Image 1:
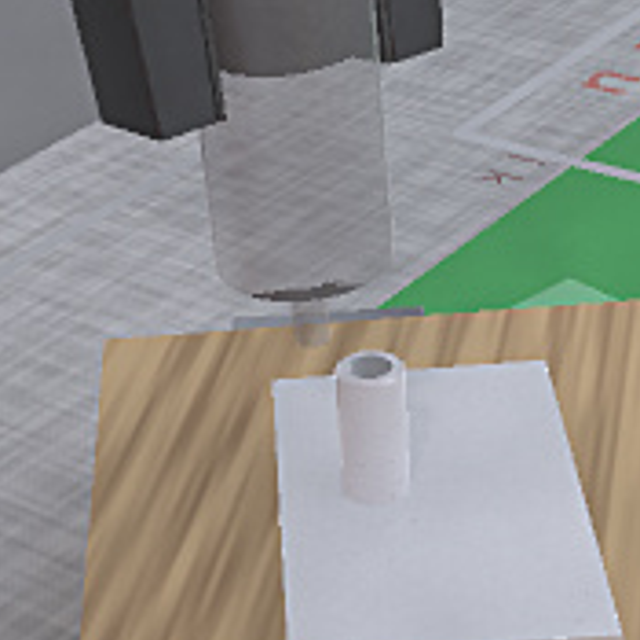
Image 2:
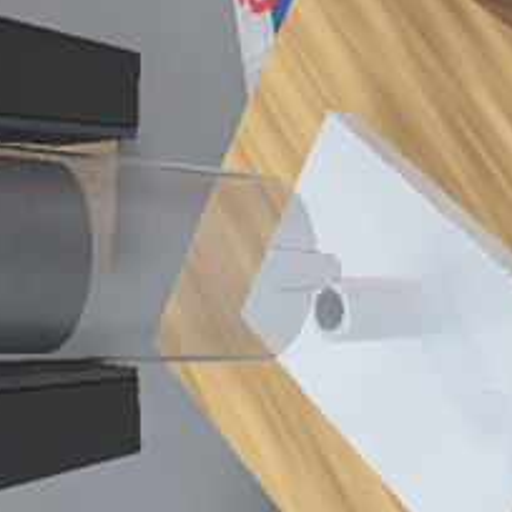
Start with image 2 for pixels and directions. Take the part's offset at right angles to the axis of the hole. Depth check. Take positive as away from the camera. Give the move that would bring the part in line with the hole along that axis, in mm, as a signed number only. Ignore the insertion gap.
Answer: +4.8

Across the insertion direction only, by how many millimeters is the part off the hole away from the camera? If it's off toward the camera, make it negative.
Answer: -4.8 mm

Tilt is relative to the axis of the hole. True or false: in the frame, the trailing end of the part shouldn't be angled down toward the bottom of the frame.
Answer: False

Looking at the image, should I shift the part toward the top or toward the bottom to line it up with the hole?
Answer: Shift it toward the bottom of the image.

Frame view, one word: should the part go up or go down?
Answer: down
